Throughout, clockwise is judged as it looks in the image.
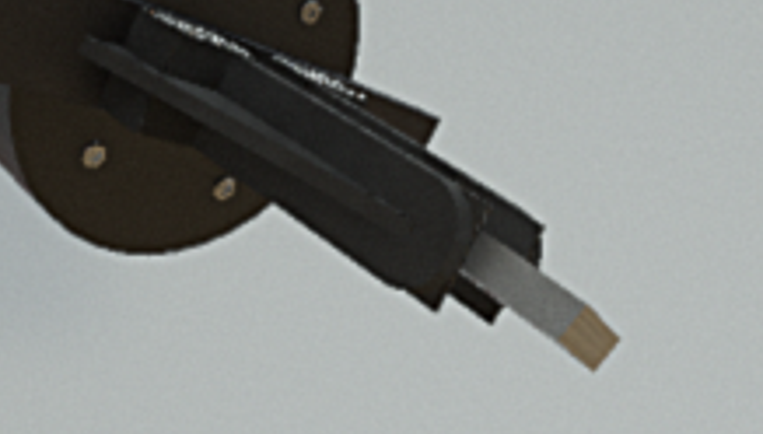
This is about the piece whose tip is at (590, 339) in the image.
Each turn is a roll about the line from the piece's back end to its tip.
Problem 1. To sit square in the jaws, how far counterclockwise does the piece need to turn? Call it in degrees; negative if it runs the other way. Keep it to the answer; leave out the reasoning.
+16
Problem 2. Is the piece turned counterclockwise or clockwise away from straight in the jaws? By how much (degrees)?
16° clockwise
